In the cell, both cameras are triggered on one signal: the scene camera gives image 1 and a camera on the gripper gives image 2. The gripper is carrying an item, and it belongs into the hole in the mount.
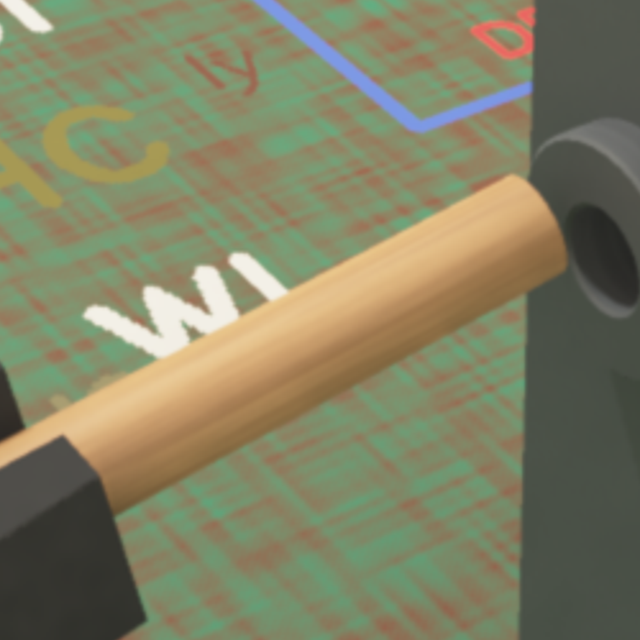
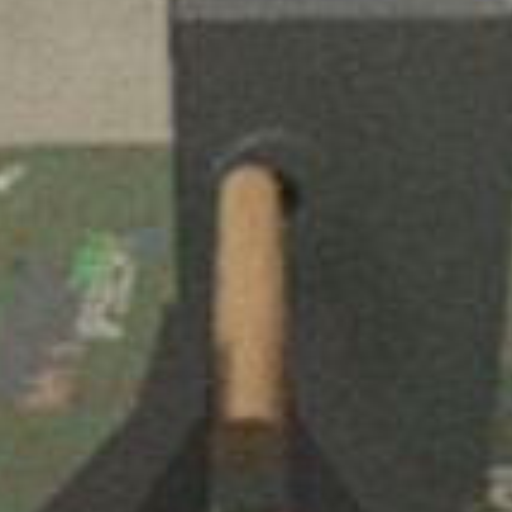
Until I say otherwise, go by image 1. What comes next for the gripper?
Tilt the item's rear end 5 deg up in the image and 8 deg closer to the camera, pivoting on its tip. Shift the item 5.1 mm down in the image and 1.2 mm closer to the camera. Then slide it straight in.
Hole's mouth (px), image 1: (601, 260)
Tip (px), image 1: (535, 224)
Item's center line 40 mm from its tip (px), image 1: (122, 445)
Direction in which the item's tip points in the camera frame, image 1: [0.77, -0.47, 0.44]
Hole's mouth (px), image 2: (274, 200)
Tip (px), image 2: (249, 192)
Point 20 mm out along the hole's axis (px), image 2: (282, 243)
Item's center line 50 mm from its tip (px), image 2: (249, 380)
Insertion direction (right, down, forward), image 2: [-0.04, -0.39, 0.92]
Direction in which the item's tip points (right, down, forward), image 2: [0.00, -0.54, 0.84]
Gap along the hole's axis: 4.0 mm
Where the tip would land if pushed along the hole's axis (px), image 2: (248, 185)
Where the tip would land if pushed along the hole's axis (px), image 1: (572, 209)

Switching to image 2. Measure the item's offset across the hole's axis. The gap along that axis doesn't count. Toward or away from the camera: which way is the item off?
Toward the camera

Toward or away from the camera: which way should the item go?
Away from the camera

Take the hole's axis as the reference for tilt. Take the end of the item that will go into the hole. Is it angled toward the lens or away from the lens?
Toward the lens

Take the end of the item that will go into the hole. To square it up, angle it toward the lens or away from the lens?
Away from the lens
